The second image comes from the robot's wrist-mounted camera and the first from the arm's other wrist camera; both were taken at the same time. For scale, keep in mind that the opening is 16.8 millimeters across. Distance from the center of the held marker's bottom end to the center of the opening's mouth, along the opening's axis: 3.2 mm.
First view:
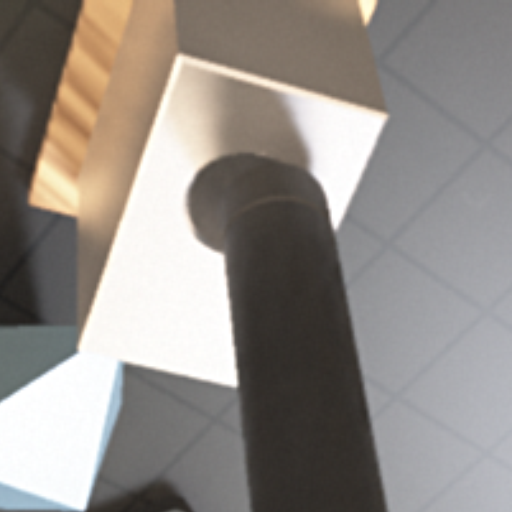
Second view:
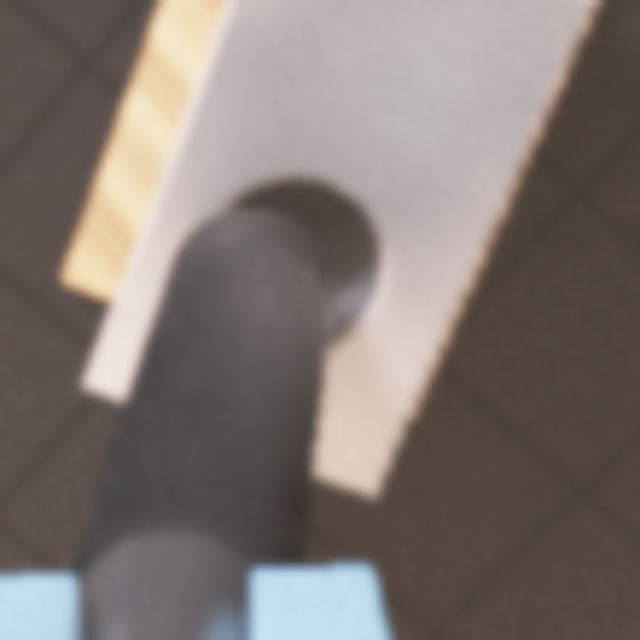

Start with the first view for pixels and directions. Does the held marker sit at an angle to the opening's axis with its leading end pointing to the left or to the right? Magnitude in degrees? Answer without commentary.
0 degrees

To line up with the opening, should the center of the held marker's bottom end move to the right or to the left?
Left

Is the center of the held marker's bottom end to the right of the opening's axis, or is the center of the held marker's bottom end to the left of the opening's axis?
Right

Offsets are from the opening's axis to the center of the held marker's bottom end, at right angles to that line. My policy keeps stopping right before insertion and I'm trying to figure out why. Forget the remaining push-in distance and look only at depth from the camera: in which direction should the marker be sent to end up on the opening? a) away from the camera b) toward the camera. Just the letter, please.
a

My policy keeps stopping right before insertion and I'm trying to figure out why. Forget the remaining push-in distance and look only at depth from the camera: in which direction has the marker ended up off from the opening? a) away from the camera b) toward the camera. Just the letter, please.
b
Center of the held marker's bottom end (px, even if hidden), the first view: (273, 207)
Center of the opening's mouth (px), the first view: (243, 205)
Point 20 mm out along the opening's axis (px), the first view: (253, 285)
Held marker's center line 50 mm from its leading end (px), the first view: (306, 430)
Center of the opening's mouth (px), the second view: (296, 266)
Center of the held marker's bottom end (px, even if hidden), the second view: (250, 289)
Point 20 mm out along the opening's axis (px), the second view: (284, 332)
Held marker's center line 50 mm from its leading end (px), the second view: (206, 485)
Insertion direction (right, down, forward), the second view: [0.10, -0.46, 0.88]
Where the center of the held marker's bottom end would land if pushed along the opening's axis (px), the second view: (252, 279)
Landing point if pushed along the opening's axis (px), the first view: (271, 195)
